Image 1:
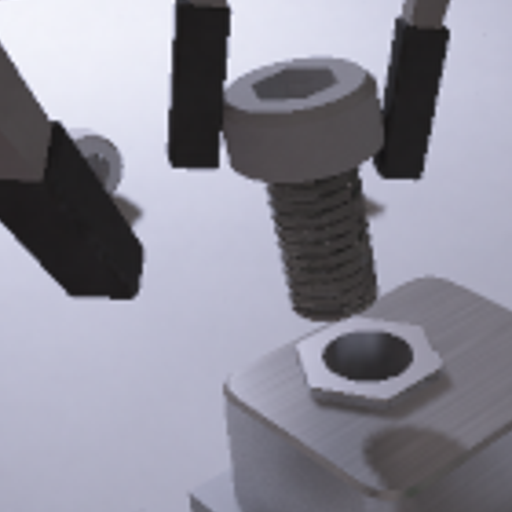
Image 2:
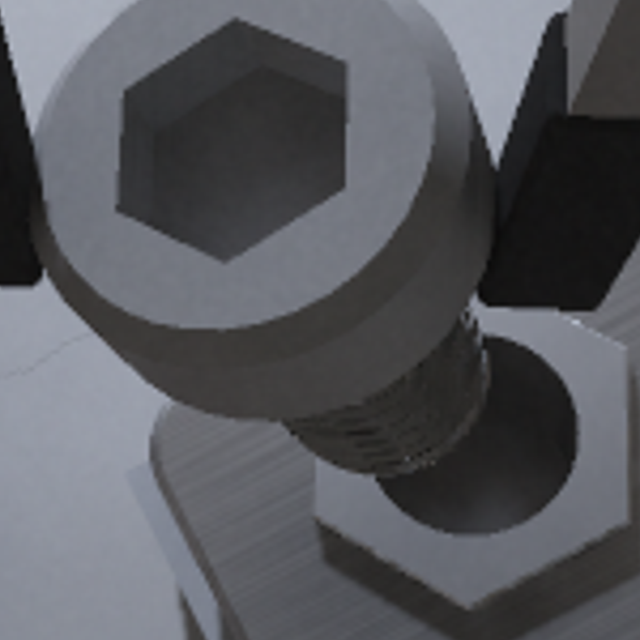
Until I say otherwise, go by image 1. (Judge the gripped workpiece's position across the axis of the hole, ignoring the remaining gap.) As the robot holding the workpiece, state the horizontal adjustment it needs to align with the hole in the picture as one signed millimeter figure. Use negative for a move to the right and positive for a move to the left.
-7.1 mm

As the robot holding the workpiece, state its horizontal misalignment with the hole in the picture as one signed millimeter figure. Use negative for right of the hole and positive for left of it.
+7.1 mm

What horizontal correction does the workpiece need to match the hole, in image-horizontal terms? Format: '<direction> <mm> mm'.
right 7.1 mm

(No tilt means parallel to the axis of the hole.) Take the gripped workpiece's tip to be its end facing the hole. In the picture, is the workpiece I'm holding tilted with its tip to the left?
No

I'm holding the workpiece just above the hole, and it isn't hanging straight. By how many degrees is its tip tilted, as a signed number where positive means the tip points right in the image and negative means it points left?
7°

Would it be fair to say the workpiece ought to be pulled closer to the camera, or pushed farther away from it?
pushed

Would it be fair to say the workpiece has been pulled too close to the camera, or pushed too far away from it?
pulled

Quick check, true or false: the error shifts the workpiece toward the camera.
True
